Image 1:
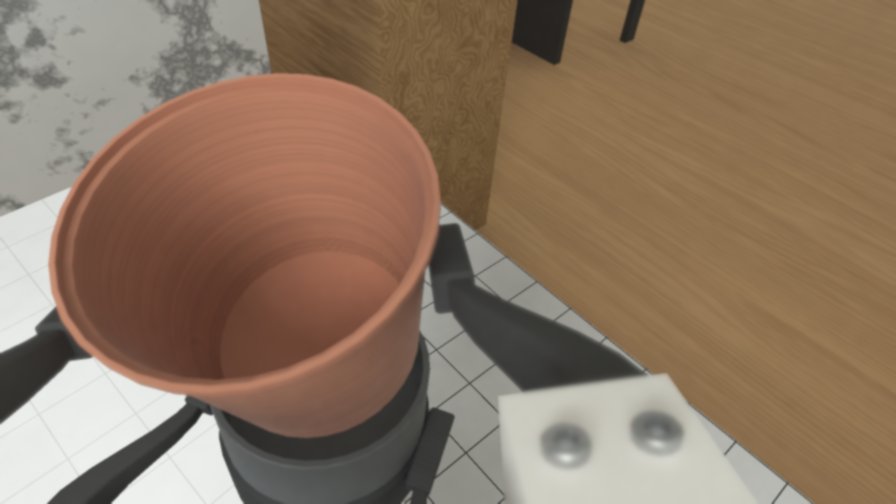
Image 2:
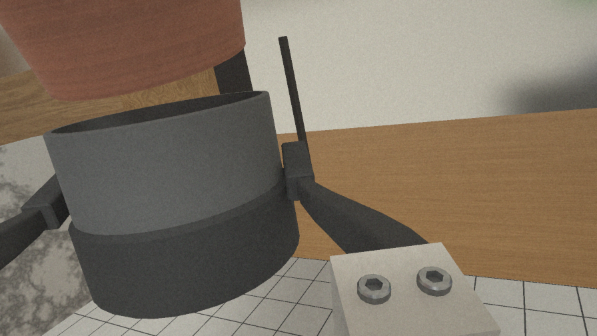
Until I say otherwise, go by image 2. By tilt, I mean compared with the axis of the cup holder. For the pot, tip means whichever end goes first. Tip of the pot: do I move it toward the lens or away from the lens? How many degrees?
Toward the lens, 14°

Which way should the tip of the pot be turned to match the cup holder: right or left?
Left

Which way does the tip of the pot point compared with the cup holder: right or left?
Right

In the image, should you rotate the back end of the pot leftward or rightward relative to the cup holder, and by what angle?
Rightward, 6°
